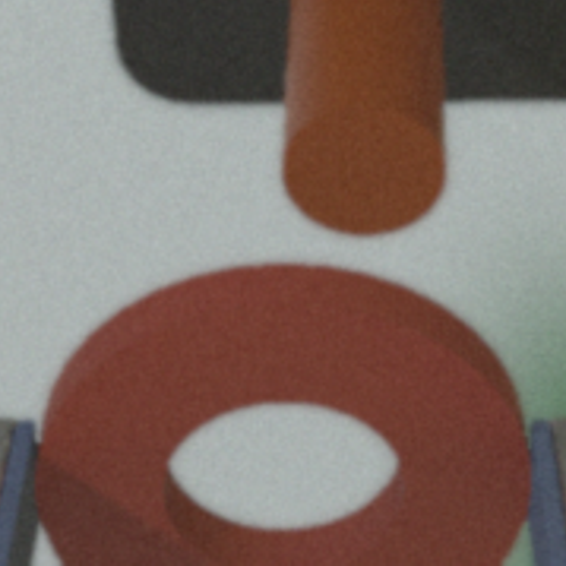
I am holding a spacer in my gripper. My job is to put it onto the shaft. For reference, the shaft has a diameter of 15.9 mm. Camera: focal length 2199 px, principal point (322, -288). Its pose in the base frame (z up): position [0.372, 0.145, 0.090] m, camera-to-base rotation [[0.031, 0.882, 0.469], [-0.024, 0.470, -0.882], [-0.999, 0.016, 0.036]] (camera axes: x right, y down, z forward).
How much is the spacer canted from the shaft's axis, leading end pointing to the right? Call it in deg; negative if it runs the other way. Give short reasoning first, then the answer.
Leading end at (283, 444)
10 mm back along its center line: (283, 544)
If it were straight, that would be at (278, 544)
The difference has a component of 5.4 px to the right
At about 13.05 px/mm, that's 5.4 / 13.05 = 0.4 mm
Its back end leans asin(0.4 / 10) = 2° that way, so its leading end points to the left
So: -2
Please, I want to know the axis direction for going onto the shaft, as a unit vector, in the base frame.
[0.00, -1.00, 0.00]
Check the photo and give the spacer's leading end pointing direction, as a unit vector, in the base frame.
[0.00, -1.00, 0.04]
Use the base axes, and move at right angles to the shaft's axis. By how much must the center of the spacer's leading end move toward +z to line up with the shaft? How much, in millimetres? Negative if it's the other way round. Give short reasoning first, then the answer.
Move to the right ≈ 6.2 mm, along [0.05, 0.00, -1.00]
Move away from the viewer ≈ 1.1 mm, along [1.00, 0.00, 0.05]
z: 6.2 × -1.0 + 1.1 × 0.05 = -6.1 mm
So: -6.1
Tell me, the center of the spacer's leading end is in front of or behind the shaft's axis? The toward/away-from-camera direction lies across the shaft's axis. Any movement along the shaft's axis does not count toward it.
In front
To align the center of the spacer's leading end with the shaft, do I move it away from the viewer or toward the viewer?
Away
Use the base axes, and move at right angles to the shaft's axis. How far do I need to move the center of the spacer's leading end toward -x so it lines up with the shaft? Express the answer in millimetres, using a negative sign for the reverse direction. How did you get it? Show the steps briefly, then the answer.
Move to the right ≈ 6.2 mm, along [0.05, 0.00, -1.00]
Move away from the viewer ≈ 1.1 mm, along [1.00, 0.00, 0.05]
x: 6.2 × 0.05 + 1.1 × 1.0 = 1.4 mm
So: -1.4
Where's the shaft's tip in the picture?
(363, 172)
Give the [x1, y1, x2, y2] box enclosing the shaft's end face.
[281, 106, 446, 236]
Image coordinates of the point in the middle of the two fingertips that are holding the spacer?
(283, 468)
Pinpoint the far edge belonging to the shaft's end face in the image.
(361, 236)
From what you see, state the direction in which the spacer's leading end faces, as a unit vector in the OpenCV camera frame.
[-0.02, -0.47, 0.88]
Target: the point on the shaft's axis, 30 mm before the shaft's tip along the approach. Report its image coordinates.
(361, 410)
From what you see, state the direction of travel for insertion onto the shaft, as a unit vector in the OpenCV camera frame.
[0.02, -0.47, 0.88]
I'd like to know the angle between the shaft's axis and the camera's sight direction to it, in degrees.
40°
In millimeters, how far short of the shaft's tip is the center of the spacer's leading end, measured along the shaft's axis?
35.1 mm
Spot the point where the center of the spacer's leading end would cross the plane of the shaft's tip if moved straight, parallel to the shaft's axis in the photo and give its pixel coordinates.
(298, 161)
